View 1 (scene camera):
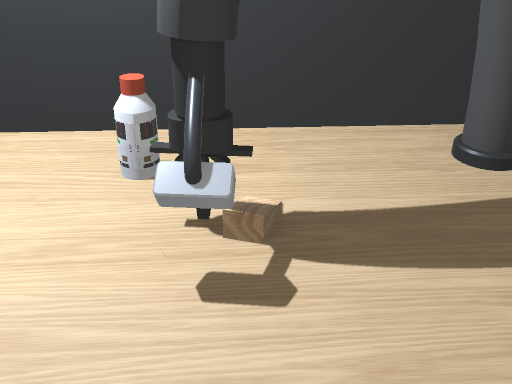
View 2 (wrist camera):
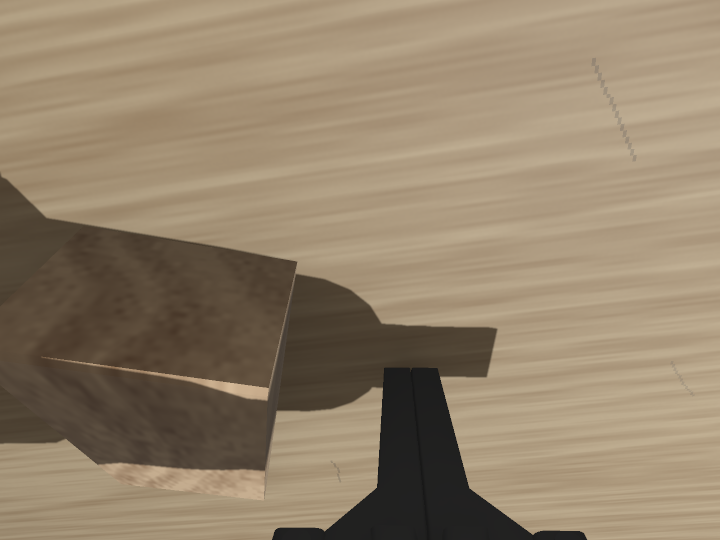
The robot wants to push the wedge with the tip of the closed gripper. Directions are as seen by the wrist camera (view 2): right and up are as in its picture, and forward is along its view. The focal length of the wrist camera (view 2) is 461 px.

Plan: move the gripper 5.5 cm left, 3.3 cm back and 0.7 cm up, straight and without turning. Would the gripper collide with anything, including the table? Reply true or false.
true

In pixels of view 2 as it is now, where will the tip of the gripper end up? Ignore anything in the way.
(80, 397)

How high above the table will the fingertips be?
3.0 cm

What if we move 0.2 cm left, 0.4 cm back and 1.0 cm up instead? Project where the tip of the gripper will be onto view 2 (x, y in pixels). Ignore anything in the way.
(402, 345)
